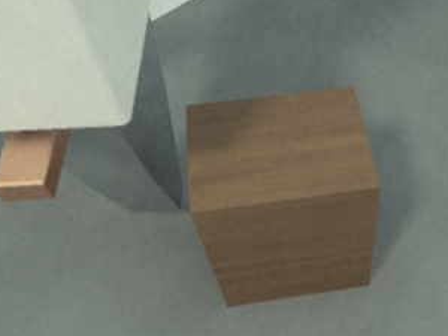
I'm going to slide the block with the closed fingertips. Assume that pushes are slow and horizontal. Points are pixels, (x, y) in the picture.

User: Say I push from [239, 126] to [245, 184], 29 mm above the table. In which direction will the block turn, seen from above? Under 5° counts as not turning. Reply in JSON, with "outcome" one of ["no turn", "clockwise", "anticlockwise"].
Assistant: {"outcome": "anticlockwise"}
